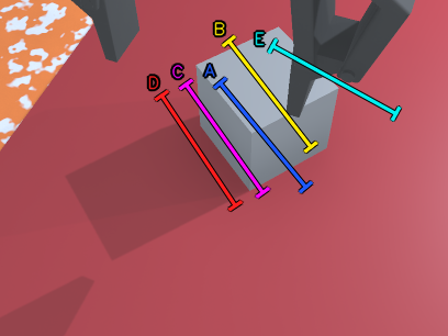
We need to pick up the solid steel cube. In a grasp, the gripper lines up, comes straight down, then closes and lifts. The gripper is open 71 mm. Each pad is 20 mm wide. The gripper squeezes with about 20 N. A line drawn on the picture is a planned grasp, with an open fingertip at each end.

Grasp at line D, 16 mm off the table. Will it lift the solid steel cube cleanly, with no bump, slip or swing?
No.
